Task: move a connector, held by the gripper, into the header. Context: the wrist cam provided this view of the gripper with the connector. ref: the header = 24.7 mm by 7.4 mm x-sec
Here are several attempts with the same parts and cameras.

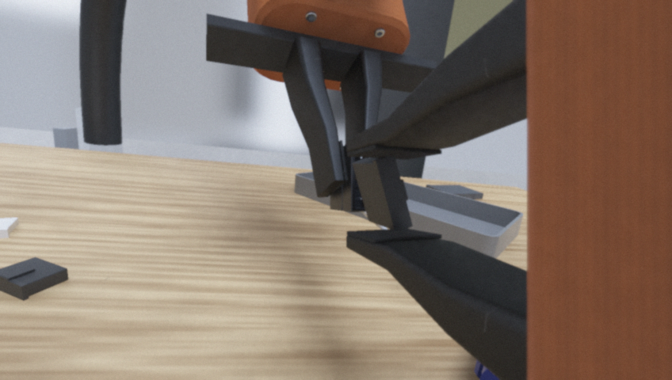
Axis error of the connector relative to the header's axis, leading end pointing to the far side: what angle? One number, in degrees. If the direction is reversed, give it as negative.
0.7
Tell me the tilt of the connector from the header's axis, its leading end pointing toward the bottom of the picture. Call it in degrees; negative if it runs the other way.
-5.1
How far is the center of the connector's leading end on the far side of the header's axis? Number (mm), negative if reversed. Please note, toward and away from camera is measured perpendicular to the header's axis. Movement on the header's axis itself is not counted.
-2
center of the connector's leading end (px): (367, 190)
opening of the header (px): (362, 177)
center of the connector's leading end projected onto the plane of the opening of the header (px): (360, 190)
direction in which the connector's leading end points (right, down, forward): [-0.38, -0.08, 0.92]

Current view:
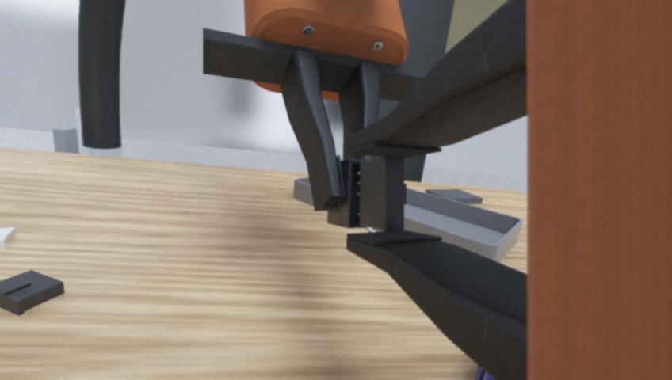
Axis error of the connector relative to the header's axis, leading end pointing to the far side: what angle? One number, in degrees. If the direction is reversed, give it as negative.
0.0
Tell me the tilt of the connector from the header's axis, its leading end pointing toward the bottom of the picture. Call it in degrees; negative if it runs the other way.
0.0
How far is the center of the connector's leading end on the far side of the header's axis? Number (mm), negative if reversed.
0
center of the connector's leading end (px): (367, 193)
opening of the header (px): (360, 193)
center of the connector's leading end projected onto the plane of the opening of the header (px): (360, 193)
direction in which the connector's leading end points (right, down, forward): [-0.39, 0.01, 0.92]

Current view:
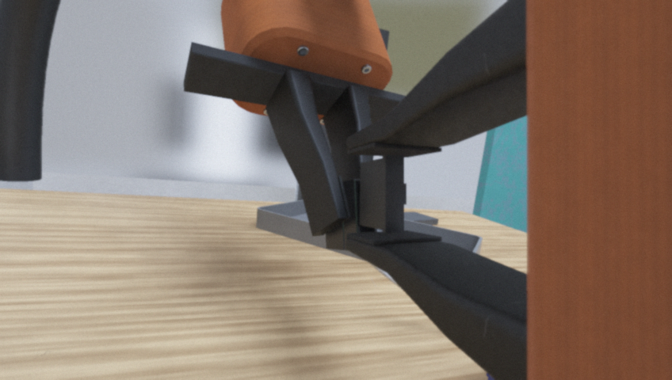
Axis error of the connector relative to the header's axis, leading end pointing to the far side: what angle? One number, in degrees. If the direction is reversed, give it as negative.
10.5
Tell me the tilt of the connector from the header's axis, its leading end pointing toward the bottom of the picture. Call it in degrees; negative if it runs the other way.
-4.8
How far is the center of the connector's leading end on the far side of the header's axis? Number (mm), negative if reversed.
0
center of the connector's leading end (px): (367, 193)
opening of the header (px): (366, 214)
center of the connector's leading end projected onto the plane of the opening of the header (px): (364, 194)
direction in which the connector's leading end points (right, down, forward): [-0.39, 0.01, 0.92]

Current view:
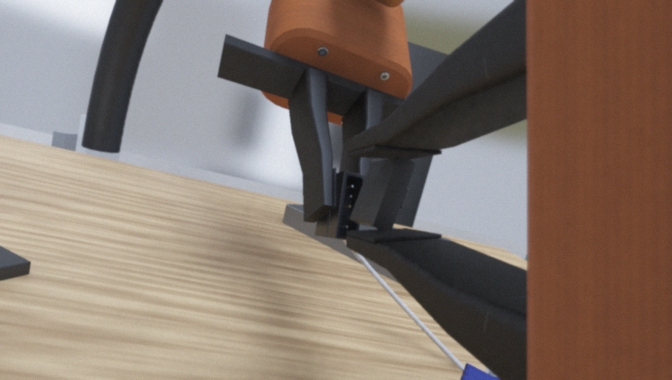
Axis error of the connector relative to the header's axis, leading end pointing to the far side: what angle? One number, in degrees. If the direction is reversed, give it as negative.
2.2
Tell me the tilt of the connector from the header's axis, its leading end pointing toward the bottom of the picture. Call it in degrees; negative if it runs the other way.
-3.7
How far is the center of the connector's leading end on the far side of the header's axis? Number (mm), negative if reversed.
3
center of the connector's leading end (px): (367, 193)
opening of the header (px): (351, 206)
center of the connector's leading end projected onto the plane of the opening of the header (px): (356, 194)
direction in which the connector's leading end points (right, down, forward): [-0.39, 0.01, 0.92]
